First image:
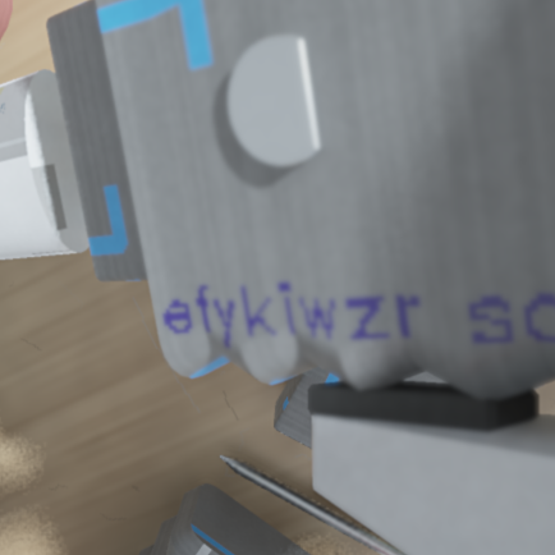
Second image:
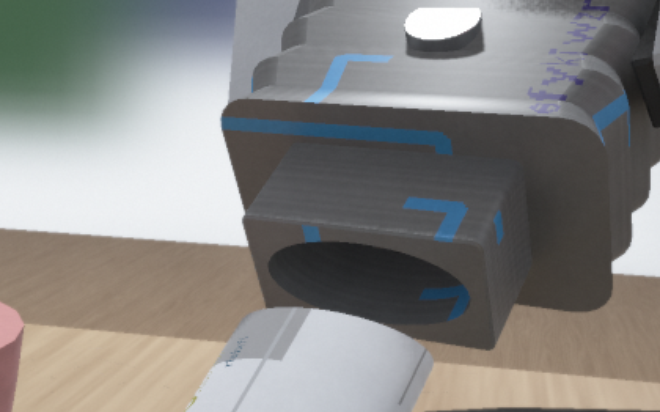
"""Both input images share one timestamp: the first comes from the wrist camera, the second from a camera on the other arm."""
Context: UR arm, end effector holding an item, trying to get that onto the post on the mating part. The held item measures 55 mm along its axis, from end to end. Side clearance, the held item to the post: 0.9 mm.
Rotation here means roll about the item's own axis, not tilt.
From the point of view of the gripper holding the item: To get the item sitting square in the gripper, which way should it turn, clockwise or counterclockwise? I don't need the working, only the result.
clockwise
